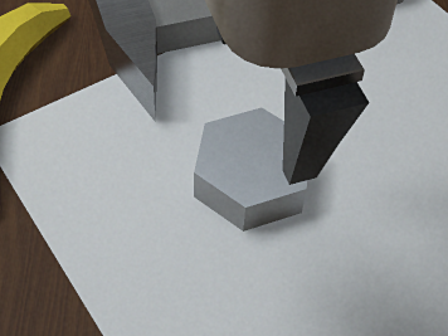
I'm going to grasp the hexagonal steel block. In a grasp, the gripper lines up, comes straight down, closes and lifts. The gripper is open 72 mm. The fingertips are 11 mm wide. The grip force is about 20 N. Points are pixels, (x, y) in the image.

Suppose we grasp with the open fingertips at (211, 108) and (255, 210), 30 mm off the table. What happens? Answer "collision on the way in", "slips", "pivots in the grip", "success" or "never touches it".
never touches it
